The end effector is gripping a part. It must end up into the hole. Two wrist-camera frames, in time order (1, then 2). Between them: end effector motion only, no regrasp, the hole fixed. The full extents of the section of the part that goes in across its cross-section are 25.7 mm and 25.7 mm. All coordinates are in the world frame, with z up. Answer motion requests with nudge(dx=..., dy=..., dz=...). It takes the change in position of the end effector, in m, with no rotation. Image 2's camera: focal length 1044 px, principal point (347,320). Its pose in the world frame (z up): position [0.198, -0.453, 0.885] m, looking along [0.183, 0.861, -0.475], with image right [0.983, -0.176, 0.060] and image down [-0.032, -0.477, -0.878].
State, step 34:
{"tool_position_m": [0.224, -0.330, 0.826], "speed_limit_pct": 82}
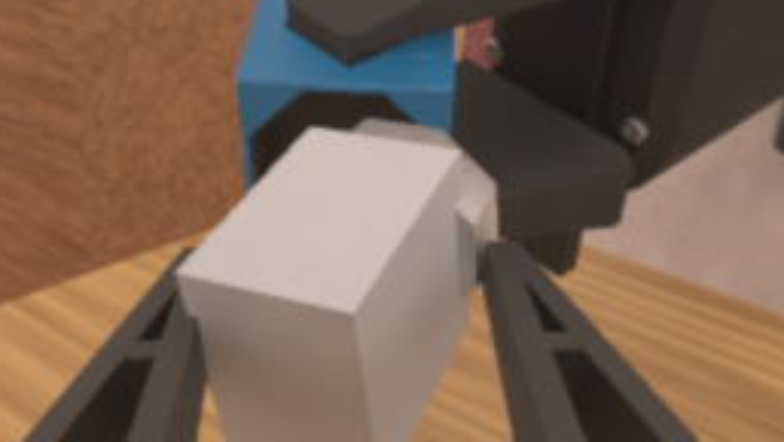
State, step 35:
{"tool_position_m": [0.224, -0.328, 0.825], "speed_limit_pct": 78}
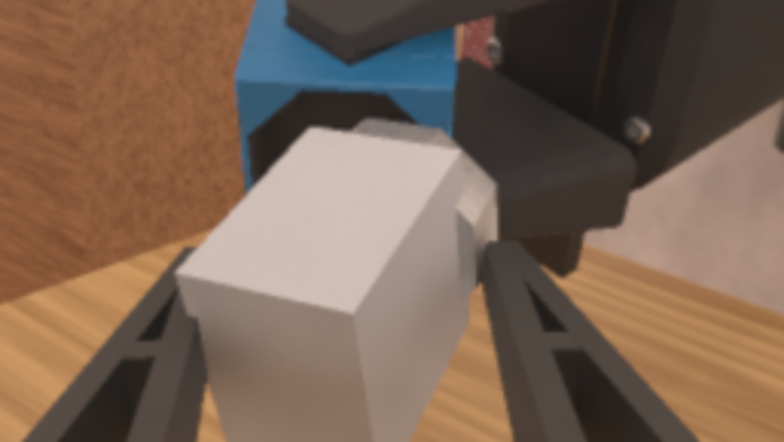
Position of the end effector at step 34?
[0.224, -0.330, 0.826]
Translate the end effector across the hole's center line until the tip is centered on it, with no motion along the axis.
nudge(dx=-0.010, dy=0.003, dz=-0.003)
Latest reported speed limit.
78%
